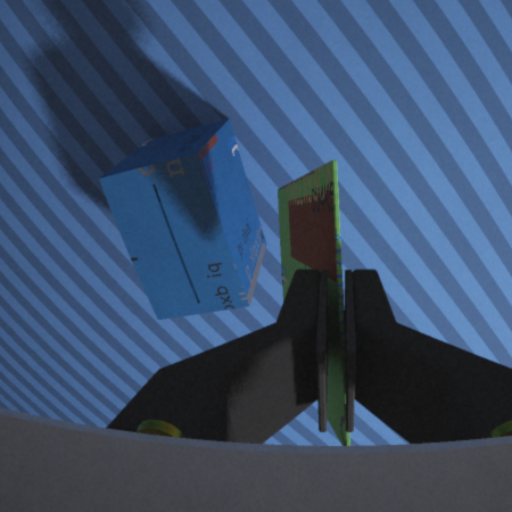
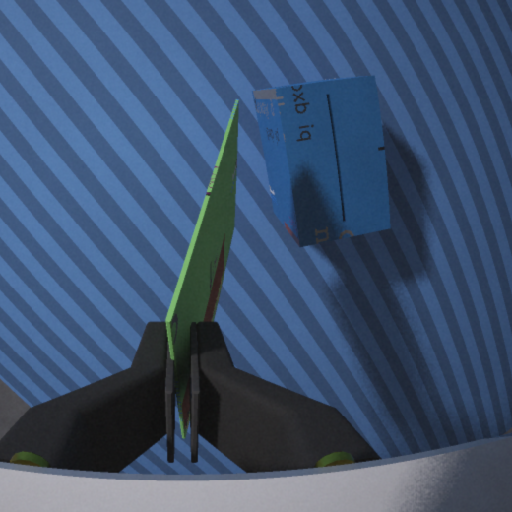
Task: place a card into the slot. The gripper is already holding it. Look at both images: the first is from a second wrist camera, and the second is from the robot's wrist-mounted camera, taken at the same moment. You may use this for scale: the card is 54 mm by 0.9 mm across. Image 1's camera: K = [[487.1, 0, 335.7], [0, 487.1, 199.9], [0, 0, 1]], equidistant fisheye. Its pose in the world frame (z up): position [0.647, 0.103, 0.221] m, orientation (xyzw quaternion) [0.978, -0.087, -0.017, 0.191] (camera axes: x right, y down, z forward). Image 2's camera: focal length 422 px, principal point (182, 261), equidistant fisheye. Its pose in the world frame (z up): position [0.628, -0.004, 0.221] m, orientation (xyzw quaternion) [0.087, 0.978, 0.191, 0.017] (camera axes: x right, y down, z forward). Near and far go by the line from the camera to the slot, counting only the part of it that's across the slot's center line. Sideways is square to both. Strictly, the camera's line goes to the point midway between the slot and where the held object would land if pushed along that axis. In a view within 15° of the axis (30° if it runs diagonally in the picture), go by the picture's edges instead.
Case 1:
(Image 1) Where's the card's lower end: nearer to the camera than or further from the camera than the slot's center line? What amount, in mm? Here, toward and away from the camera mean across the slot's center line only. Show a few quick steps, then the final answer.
Image 1: tip at (282, 267), slot at (176, 247)
Image 2: tip at (235, 169), slot at (337, 159)
Let g be the gap along the axis, d the offset away from image 1's camera, and s the offset to the right in image 1
s ≈ 39.1 mm
In image 1 it looks -13.5 mm out along the axis: 0.55 g + 0.82 d - 0.15 s = -13.5
In image 2 it looks 17.0 mm across the axis (down is positive): -0.99 d - 0.11 s = 17.0
Solving: g = 18.2 mm, d = -21.5 mm
Answer: nearer, 21.5 mm

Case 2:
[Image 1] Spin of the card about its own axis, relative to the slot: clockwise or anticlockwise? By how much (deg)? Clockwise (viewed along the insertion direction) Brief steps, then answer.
Across its tip, its midline runs from (278, 193) to (286, 338)
Matched to the slot, that would run from (263, 195) to (302, 335)
So it's rolled about 13° clockwise
Answer: clockwise, 13°

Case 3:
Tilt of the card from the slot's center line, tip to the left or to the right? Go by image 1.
left

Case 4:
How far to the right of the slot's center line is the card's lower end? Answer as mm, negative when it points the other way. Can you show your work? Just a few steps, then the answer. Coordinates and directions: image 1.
Tip at (282, 267), slot at (176, 247)
Gap along the axis ≈ 18.7 mm
Pushed straight in, it lands at (287, 242)
Its miss has a component of 100.9 px to the right
Scale that way ≈ 2.58 px/mm
Offset = 100.9 / 2.58 = 39.1 mm
Answer: 39.1

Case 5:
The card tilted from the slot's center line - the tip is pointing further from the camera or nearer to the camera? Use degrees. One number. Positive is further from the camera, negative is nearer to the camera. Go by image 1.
27

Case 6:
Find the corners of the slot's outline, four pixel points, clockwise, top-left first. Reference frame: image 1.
(152, 187), (155, 186), (199, 301), (196, 301)

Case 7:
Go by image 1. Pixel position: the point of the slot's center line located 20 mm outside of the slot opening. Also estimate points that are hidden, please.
(160, 272)

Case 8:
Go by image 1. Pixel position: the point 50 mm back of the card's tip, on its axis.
(306, 287)

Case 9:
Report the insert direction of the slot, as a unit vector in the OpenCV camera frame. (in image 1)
[0.00, -0.38, 0.93]

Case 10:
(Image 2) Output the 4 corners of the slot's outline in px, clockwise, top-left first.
(326, 96), (329, 96), (345, 219), (342, 219)

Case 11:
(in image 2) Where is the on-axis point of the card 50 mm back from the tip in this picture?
(209, 273)

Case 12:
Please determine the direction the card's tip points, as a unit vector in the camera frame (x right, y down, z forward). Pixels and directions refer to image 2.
[0.23, -0.70, 0.67]

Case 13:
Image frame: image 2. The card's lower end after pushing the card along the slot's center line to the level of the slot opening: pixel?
(229, 161)

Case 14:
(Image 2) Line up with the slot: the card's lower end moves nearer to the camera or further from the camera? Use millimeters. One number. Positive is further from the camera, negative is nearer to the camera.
37.6
